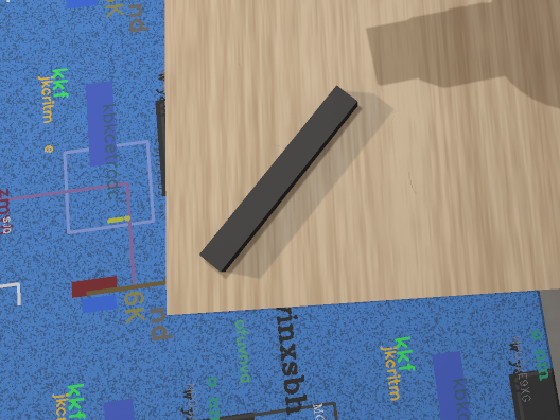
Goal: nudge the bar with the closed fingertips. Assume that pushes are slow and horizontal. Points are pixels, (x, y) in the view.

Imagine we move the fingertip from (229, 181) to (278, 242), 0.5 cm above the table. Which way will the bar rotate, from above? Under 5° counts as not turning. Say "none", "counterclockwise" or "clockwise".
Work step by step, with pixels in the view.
In the view, it goes mostly down.
The center of mass is at (281, 177).
The push's line passes left of the center of mass.
Pushing down, left of the center of mass, turns it counterclockwise.
Answer: counterclockwise
